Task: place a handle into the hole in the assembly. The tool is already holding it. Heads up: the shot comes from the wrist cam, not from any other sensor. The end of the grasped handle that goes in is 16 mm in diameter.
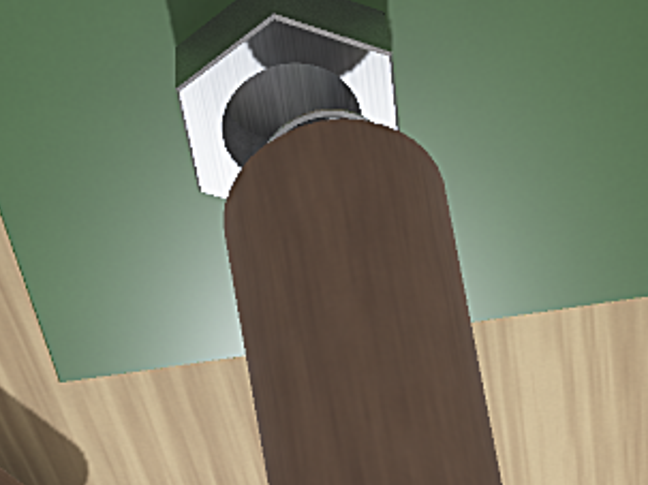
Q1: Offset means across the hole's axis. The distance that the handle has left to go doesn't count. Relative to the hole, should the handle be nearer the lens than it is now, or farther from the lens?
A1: Farther

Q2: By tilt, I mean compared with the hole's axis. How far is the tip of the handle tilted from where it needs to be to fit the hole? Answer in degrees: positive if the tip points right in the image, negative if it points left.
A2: -2°

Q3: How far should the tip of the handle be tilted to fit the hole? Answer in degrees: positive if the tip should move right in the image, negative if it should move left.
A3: +2°

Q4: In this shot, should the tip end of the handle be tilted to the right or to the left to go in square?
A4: It should be tilted to the right.

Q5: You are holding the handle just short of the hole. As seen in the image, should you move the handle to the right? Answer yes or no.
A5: No
